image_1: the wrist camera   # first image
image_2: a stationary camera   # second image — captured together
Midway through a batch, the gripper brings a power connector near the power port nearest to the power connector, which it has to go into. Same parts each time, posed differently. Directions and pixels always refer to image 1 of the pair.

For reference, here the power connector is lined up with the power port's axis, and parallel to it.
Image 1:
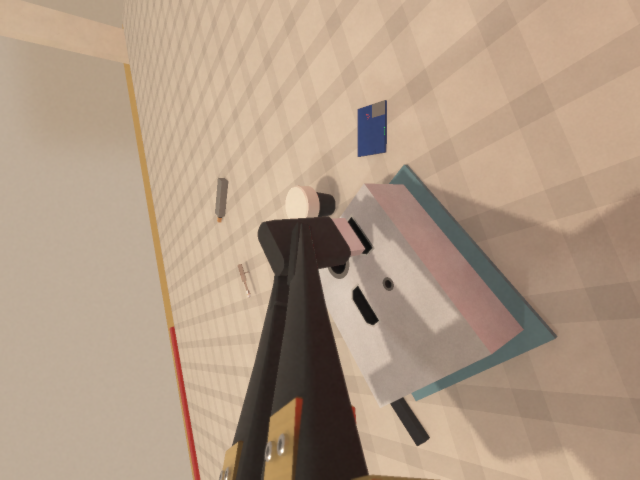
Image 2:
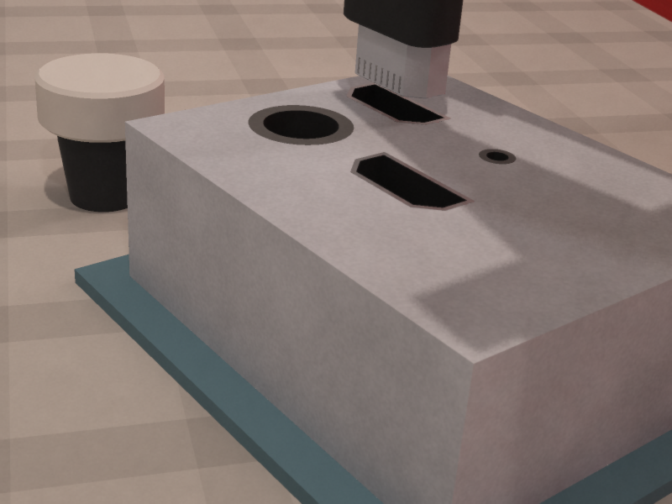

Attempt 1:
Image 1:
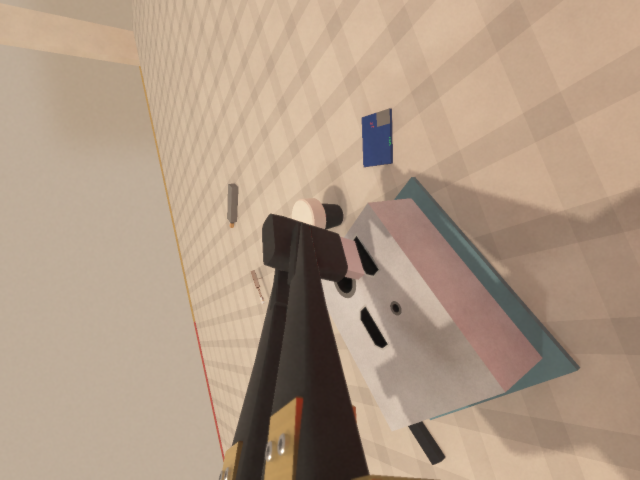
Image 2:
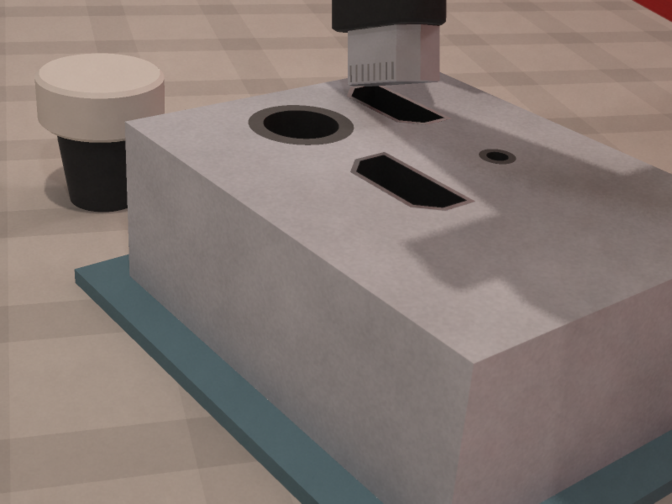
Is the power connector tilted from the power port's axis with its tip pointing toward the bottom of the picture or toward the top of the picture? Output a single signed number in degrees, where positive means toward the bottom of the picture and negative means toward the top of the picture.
23
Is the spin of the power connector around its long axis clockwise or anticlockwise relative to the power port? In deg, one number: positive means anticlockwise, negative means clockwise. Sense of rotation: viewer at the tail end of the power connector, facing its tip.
0
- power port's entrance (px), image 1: (363, 257)
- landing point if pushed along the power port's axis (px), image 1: (361, 260)
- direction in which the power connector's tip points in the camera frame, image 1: [0.83, 0.24, 0.50]

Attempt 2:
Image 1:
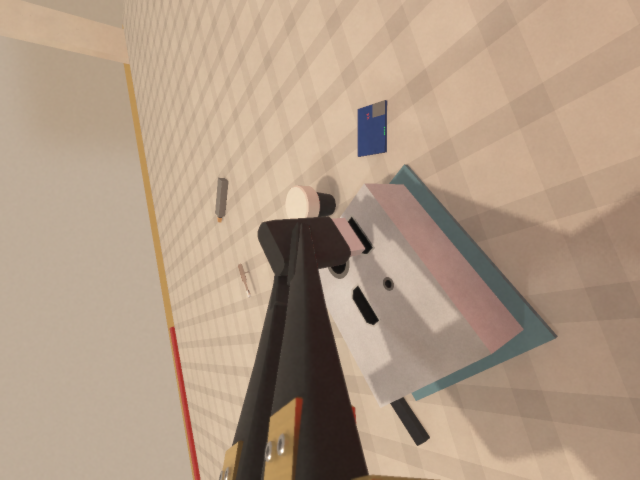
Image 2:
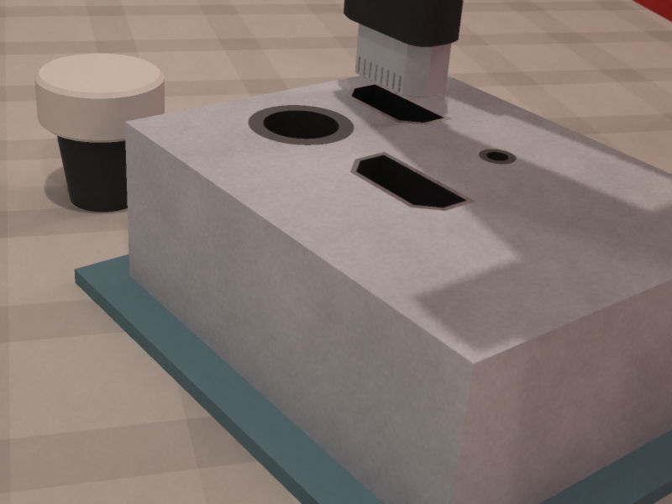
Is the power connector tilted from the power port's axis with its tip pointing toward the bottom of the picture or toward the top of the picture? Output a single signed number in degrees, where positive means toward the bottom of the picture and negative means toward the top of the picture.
0
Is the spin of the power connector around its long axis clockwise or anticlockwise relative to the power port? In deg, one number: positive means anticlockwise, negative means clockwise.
0
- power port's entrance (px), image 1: (357, 237)
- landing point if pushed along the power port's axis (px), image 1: (357, 237)
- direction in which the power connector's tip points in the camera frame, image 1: [0.78, -0.10, 0.62]

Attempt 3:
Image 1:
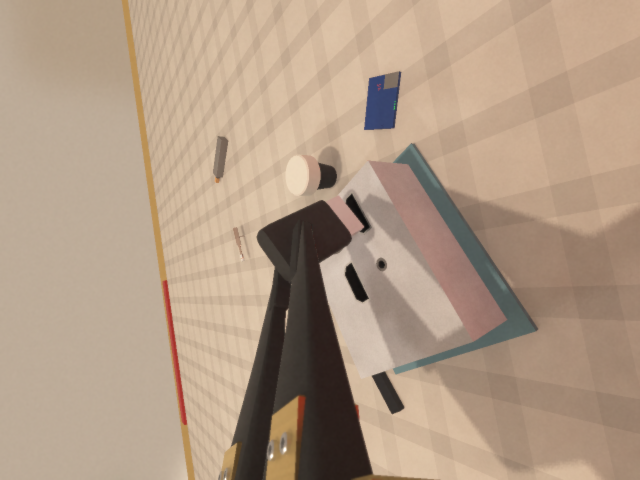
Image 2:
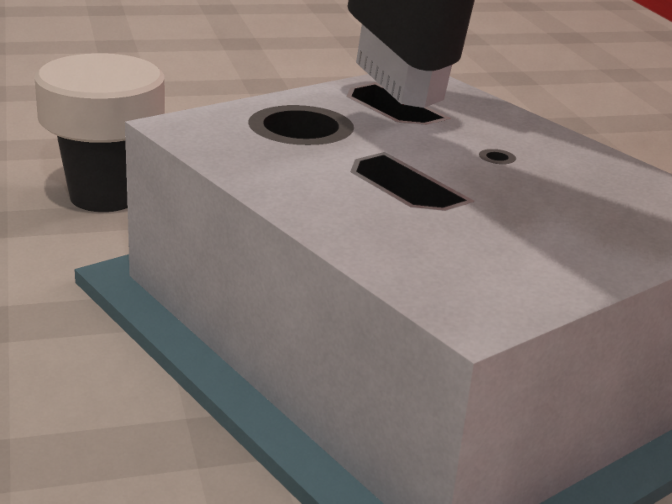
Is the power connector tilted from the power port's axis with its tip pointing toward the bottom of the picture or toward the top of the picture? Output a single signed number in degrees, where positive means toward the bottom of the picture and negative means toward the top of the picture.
-18
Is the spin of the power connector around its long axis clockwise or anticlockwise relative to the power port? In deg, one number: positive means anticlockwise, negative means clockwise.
0
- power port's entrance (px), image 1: (355, 214)
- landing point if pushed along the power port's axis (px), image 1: (355, 214)
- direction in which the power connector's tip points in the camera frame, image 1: [0.71, -0.40, 0.58]
